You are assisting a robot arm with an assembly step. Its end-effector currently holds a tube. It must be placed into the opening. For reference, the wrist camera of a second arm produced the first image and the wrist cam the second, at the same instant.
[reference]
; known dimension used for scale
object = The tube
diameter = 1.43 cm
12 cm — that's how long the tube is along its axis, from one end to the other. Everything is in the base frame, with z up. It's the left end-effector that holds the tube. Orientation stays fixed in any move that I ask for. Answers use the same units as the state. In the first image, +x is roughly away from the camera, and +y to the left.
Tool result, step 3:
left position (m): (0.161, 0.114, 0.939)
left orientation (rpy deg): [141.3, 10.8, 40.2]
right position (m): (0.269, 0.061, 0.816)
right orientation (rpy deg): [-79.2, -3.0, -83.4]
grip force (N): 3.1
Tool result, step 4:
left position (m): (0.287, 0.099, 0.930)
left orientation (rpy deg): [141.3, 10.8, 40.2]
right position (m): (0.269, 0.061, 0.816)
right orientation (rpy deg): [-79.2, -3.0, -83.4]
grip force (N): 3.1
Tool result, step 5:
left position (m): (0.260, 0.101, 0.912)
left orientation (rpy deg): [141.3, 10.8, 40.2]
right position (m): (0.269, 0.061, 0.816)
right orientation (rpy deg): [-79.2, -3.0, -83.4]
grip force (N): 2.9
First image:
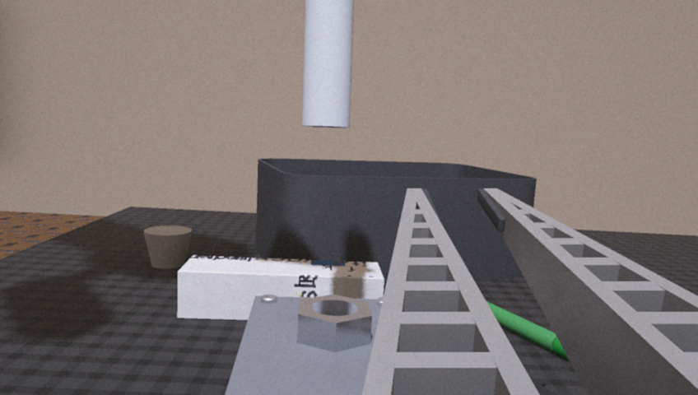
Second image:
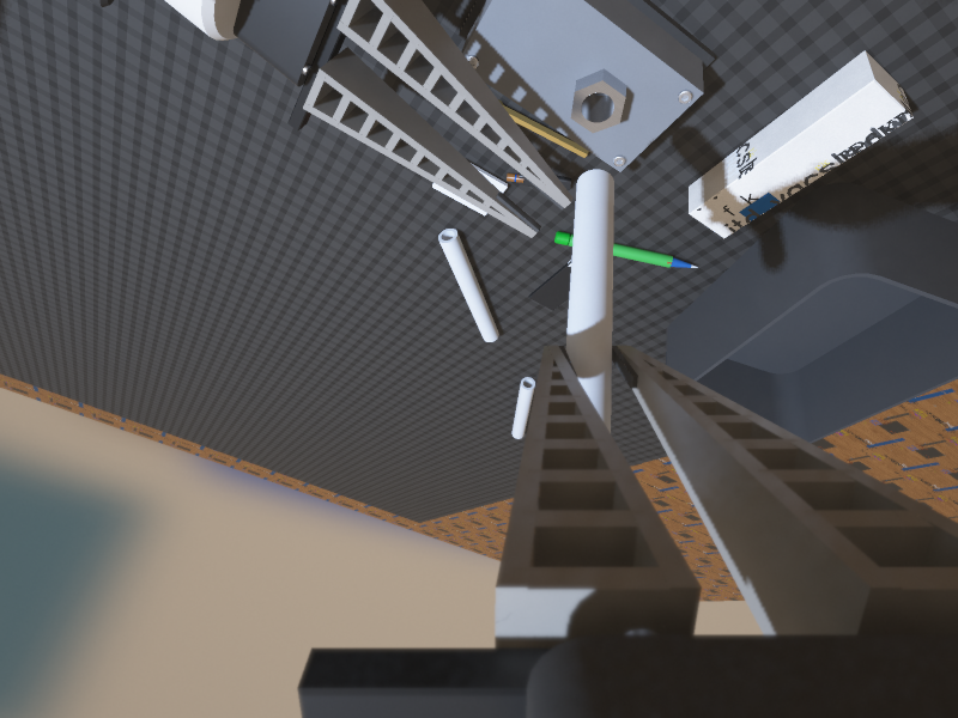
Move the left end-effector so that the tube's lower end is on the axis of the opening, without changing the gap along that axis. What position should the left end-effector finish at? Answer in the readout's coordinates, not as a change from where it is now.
(0.261, 0.096, 0.912)
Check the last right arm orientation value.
[-79.2, -3.0, -83.4]
